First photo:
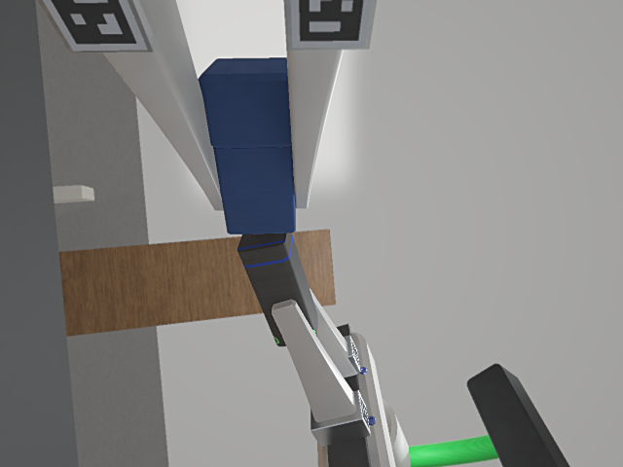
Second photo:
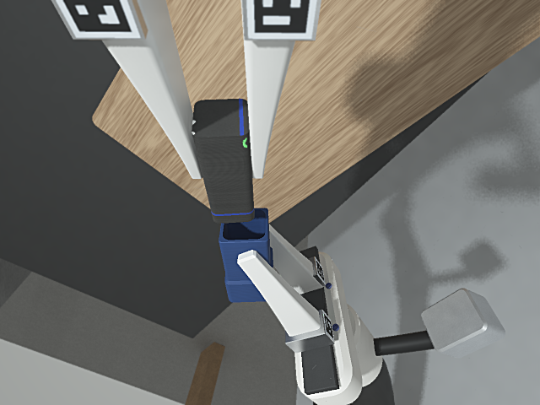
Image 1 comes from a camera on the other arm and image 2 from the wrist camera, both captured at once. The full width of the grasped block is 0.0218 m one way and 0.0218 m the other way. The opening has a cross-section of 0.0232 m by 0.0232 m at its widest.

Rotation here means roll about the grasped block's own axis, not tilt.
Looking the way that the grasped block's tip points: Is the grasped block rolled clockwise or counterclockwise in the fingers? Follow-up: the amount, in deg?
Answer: Counterclockwise, 3°
